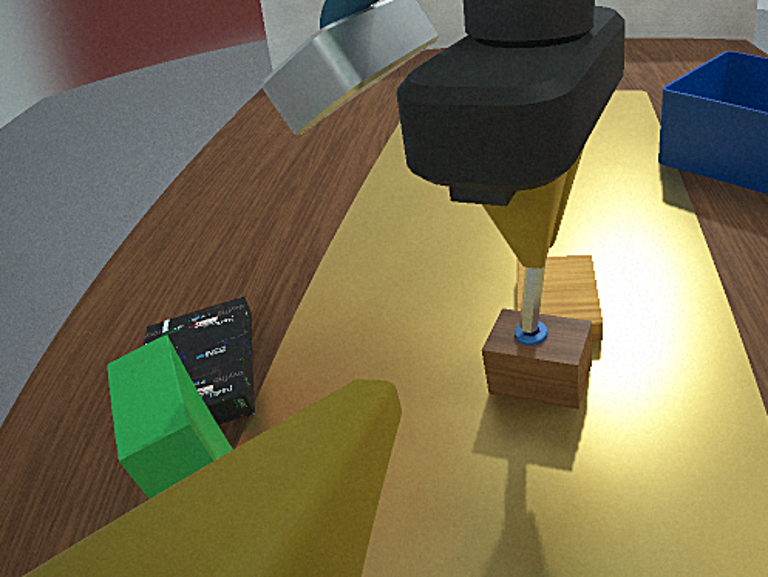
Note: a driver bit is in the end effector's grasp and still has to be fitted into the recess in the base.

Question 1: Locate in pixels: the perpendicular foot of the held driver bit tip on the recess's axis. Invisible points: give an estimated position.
(530, 326)

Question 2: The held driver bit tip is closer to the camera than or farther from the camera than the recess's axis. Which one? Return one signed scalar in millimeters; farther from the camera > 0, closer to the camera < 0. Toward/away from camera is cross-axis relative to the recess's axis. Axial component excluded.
-0.9

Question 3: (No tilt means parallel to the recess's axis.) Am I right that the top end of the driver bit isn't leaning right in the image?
No

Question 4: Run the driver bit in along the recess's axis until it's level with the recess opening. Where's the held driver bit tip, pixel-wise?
(528, 332)

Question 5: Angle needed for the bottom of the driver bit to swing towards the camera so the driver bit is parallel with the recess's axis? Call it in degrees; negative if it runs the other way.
-5

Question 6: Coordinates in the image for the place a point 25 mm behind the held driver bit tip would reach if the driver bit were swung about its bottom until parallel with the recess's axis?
(524, 280)

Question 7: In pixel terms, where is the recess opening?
(530, 330)

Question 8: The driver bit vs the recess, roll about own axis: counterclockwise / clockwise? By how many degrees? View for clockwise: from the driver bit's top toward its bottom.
Unclear from this view: somewhere between 17° clockwise and 12° counterclockwise. A closer look or another angle would help.

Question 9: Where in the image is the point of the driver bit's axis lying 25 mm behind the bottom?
(534, 277)

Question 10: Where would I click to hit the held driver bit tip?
(528, 328)

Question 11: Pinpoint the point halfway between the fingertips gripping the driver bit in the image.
(539, 253)
